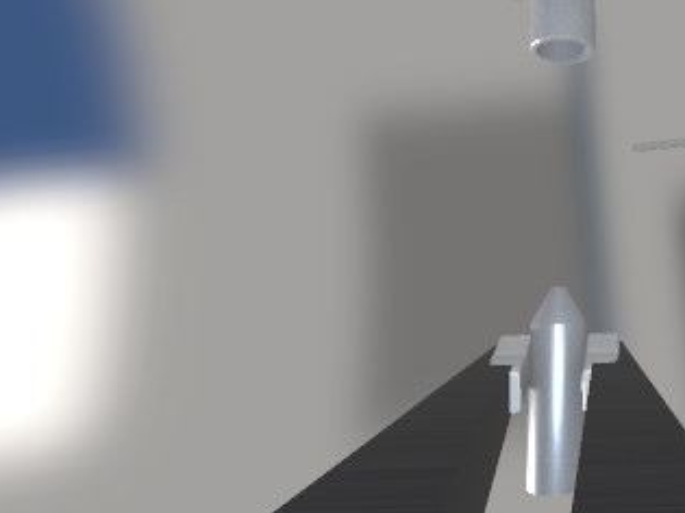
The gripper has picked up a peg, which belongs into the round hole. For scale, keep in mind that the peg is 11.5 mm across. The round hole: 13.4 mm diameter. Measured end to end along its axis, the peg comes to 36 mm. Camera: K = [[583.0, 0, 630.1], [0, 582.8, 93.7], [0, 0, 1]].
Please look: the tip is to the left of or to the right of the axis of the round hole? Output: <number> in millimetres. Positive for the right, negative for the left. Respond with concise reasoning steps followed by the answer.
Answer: Tip at [559, 287], round hole at [562, 51]
Gap along the axis ≈ 56.2 mm
Pushed straight in, it lands at [560, 47]
Its miss has a component of 2.3 px to the left
Scale that way ≈ 4.05 px/mm
Offset = 2.3 / 4.05 = 0.6 mm
=> -0.6

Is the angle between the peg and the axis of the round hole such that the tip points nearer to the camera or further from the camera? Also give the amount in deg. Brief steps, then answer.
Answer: Tip at [559, 287]
30 mm back along its center line: [556, 447]
If it were straight, that would be at [558, 449]
The difference has a component of 1.7 px further from the camera
At about 1.06 px/mm, that's 1.7 / 1.06 = 1.6 mm
Its rear end leans asin(1.6 / 30) = 3° that way, so its tip points nearer to the camera
=> Nearer, 3°
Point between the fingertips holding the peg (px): [560, 351]
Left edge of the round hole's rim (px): [536, 51]
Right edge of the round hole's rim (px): [589, 52]
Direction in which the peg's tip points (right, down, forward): [-0.02, -0.95, 0.31]
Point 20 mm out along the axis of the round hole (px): [562, 127]
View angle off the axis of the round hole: 65°
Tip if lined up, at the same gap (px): [561, 287]
